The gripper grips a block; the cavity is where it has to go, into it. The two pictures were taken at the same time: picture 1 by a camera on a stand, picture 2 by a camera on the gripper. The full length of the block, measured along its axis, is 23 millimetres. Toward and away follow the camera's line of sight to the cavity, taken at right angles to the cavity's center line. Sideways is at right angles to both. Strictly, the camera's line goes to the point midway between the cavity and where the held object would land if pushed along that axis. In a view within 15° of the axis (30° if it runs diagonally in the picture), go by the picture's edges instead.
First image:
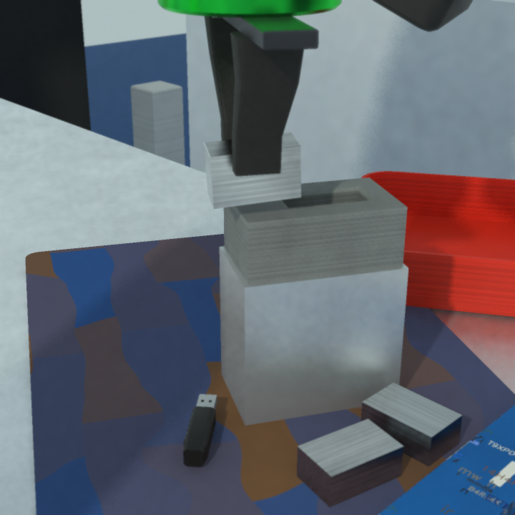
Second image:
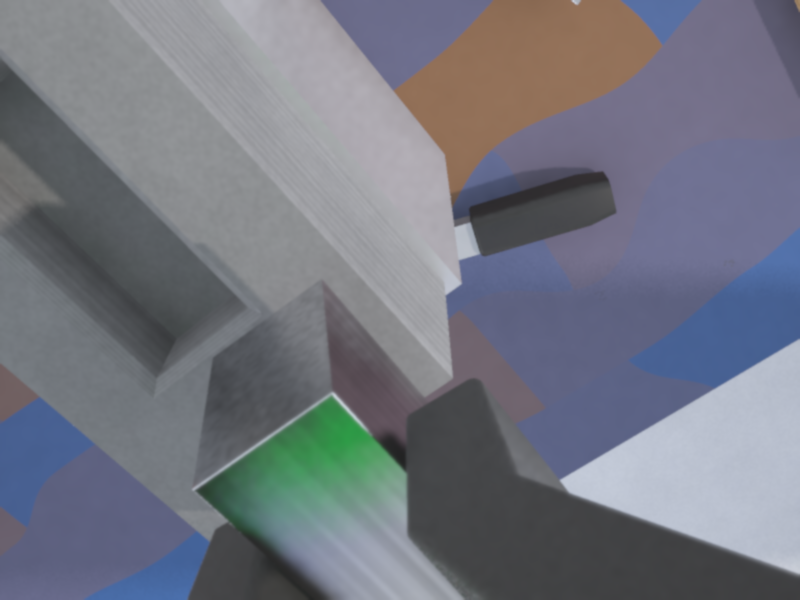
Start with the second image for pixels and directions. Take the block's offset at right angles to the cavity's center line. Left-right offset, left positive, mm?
-38.2 mm
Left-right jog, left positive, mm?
38.2 mm
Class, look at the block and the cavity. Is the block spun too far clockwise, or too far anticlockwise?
clockwise
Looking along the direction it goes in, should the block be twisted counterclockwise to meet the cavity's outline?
Yes.
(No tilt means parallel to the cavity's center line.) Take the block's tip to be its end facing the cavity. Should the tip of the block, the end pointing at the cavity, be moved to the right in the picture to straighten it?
Yes
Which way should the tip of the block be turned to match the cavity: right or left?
Right
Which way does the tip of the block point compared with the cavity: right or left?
Left
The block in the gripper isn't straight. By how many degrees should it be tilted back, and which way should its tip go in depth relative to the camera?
4°, tip toward the camera
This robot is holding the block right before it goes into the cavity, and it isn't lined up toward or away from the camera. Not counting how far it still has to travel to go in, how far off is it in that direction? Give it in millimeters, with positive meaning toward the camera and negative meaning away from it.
-5.0 mm
